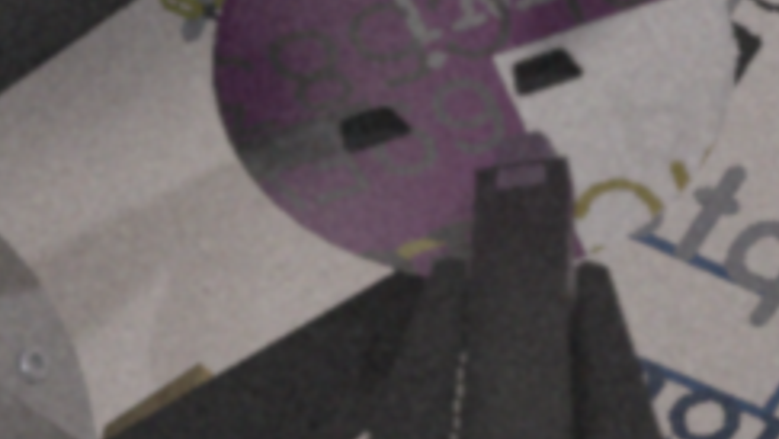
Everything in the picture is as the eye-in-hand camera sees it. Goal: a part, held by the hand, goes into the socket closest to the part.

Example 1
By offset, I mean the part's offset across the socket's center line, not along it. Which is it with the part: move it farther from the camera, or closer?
Move it closer to the camera, 3.2 mm.
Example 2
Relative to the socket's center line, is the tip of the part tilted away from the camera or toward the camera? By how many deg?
3 deg away
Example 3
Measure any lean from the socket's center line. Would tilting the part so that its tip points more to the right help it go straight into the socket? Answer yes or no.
no
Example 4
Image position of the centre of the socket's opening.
(544, 71)
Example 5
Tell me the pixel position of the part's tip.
(526, 142)
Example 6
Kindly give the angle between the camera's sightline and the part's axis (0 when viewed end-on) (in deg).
38
